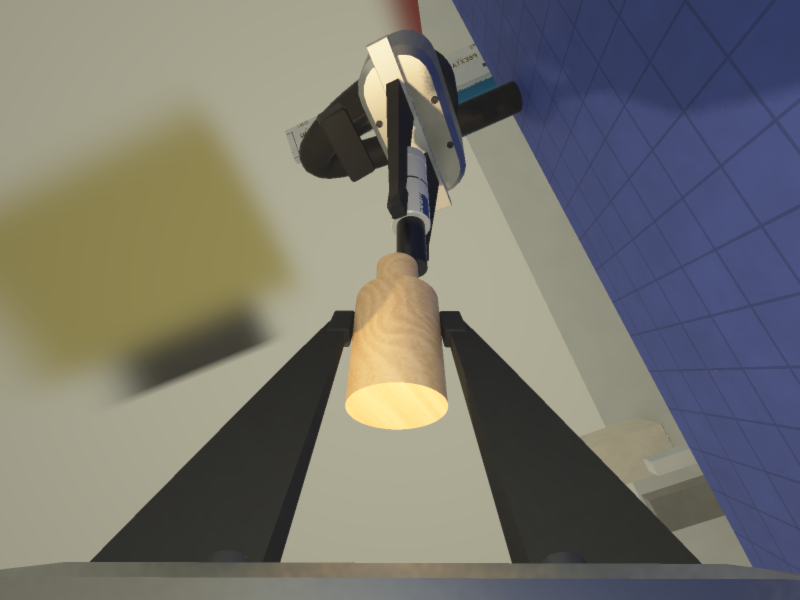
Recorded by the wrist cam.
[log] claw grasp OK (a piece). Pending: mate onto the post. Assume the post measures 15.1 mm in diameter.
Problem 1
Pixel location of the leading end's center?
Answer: [397, 267]
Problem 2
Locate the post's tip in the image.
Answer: [412, 268]
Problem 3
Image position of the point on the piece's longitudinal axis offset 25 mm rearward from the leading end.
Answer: [397, 307]
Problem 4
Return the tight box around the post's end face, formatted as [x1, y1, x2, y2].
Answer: [396, 258, 427, 278]
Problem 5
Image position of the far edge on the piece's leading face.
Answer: [397, 282]
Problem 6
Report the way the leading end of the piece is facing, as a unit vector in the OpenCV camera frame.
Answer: [0.00, -0.74, 0.67]
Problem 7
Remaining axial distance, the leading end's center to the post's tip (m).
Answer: 0.001 m
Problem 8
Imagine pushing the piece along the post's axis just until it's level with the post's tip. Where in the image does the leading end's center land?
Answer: [397, 265]
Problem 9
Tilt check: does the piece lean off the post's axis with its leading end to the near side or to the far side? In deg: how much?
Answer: Far side, 6°
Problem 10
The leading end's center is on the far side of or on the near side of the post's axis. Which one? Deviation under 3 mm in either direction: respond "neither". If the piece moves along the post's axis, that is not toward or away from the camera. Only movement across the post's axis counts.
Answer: neither
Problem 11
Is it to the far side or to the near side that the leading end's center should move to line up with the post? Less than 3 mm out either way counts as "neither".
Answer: neither
